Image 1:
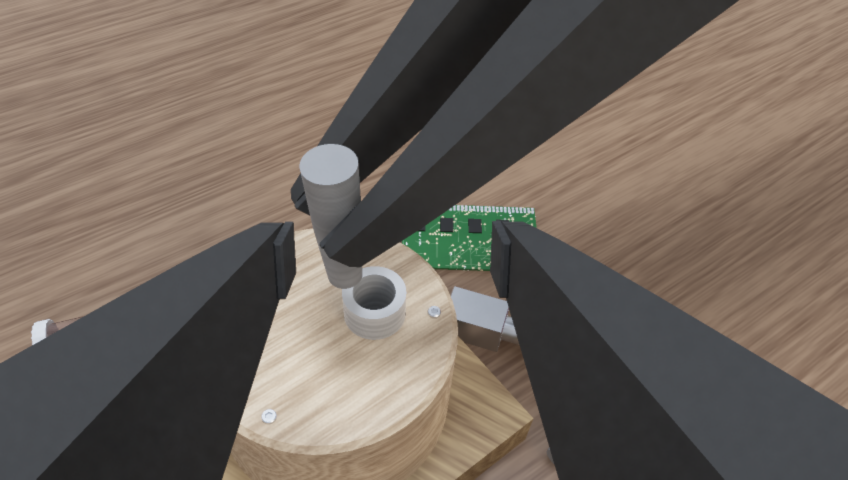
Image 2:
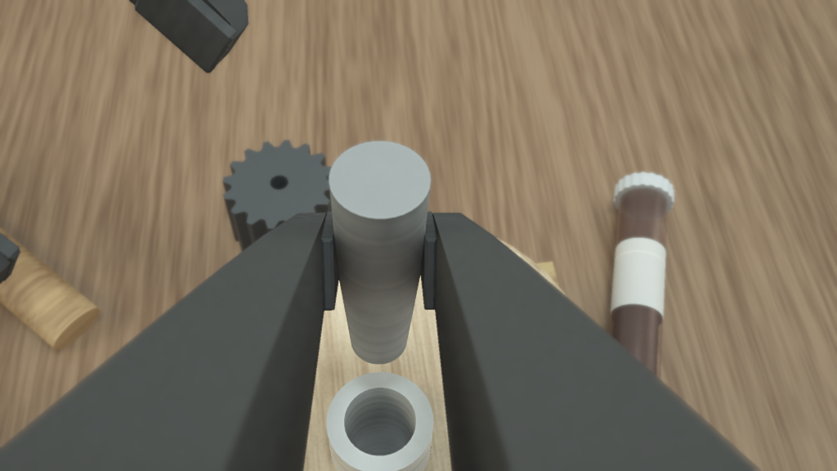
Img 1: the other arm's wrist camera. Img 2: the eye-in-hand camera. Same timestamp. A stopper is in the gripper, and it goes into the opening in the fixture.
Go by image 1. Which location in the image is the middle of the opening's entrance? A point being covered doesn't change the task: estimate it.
(374,291)
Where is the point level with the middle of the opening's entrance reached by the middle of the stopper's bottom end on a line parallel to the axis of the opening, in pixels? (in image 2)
(379,375)
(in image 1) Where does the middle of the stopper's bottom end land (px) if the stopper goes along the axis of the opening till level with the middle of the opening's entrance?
(347,304)
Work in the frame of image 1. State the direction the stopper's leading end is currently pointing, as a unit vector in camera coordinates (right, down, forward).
[0.00, 0.63, 0.77]
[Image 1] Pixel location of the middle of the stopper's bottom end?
(345,274)
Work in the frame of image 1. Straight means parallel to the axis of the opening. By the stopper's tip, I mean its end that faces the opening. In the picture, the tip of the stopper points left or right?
right
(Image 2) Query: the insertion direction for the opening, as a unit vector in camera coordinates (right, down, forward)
[-0.03, 0.57, 0.82]
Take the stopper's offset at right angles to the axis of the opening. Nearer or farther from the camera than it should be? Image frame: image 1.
nearer
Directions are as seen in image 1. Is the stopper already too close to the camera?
Yes
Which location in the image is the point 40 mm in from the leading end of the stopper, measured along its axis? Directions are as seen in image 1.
(331,178)
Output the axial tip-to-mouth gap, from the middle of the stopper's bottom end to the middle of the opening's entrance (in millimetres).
15.4 mm
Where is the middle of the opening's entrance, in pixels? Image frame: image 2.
(380,420)
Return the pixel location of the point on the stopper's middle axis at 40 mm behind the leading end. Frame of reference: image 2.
(379,200)
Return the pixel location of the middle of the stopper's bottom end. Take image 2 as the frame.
(378,339)
